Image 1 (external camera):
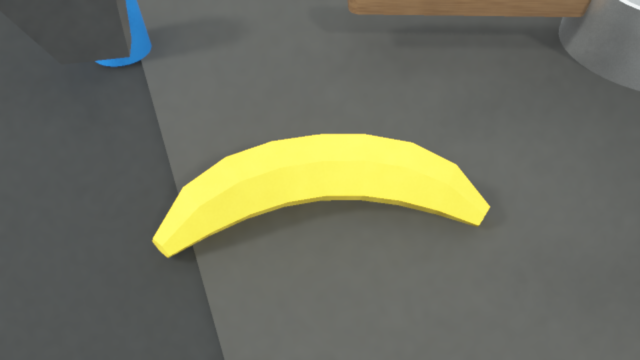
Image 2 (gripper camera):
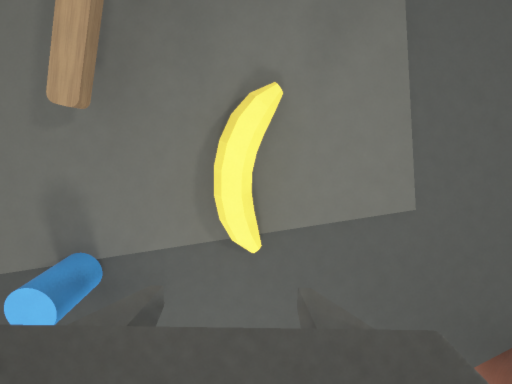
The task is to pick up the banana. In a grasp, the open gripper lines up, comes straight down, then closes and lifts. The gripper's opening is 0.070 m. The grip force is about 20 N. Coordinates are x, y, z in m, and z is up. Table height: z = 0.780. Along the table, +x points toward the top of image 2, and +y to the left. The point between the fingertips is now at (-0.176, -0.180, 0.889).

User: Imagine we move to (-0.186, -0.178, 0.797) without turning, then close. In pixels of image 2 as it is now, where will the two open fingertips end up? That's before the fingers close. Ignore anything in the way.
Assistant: (196, 247) and (277, 248)

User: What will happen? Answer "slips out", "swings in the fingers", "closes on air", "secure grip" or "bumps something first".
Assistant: slips out

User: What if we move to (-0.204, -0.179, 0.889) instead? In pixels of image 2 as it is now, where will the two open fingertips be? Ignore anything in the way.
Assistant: (164, 342) and (292, 344)

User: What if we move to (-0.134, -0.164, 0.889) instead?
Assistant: (126, 219) and (267, 222)
